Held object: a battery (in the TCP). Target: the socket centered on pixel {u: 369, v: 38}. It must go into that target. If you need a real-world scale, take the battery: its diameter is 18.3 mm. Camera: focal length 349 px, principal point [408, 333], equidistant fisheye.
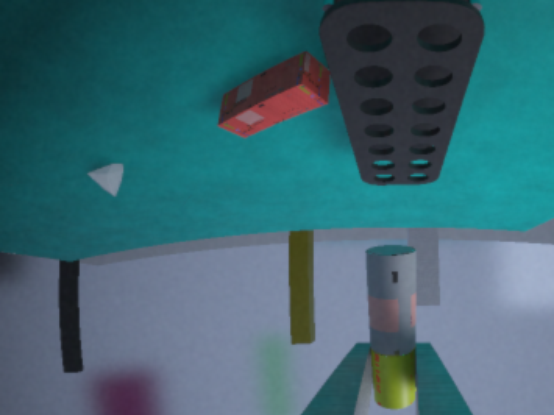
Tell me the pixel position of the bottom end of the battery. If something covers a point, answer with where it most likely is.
[390, 249]

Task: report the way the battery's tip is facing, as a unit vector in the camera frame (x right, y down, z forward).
[-0.01, -0.90, -0.43]

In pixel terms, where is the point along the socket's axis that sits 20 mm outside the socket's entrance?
[368, 72]

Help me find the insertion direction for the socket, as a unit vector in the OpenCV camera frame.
[-0.02, -1.00, -0.07]

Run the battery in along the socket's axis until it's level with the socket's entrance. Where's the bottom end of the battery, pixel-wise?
[388, 52]

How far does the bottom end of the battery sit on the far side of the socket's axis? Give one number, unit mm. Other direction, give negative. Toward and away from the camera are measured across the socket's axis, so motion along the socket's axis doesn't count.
+9.7

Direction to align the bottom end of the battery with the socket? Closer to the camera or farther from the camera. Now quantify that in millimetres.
Closer, 9.7 mm

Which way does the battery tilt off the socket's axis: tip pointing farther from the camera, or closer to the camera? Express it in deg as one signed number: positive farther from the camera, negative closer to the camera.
-21.4

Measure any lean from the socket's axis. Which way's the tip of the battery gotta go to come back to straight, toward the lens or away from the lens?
Away
